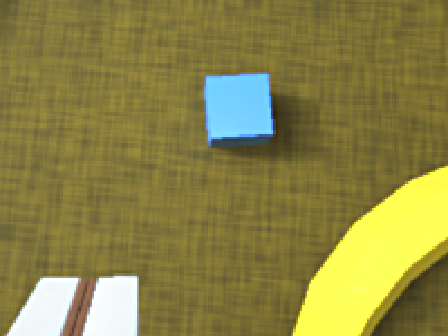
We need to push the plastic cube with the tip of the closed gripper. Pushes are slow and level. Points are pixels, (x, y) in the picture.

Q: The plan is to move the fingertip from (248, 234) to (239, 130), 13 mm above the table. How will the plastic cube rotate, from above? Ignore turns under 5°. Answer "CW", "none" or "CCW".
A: none
